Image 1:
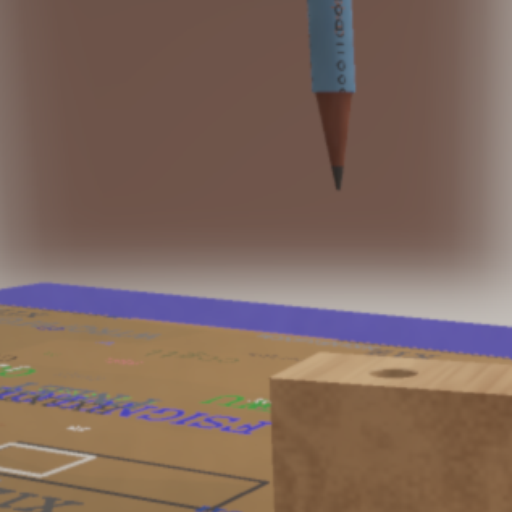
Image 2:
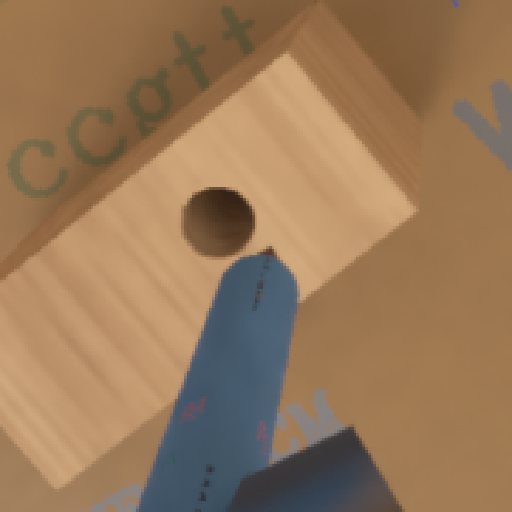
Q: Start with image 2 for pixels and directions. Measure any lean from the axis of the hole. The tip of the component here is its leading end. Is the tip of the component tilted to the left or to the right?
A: The tip is tilted to the left.
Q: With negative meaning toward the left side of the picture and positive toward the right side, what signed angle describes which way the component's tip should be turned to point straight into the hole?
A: +2°
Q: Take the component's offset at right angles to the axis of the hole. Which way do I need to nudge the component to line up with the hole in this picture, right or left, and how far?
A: Left, 10 mm
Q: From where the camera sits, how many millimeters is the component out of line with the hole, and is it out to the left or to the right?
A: 10 mm, to the right
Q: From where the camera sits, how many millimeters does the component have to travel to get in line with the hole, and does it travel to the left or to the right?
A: 10 mm, to the left
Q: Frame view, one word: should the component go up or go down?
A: down
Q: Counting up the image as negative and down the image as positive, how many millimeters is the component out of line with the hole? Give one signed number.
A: -5 mm
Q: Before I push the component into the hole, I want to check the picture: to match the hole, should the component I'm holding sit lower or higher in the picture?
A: lower
